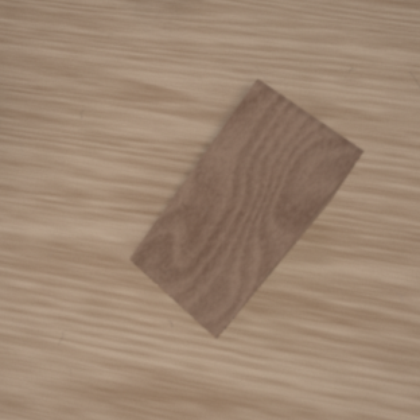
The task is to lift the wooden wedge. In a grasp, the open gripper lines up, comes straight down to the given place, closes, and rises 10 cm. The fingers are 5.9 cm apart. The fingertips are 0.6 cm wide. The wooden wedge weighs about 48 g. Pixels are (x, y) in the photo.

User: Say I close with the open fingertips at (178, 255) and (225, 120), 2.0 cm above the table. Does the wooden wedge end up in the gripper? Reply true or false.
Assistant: false
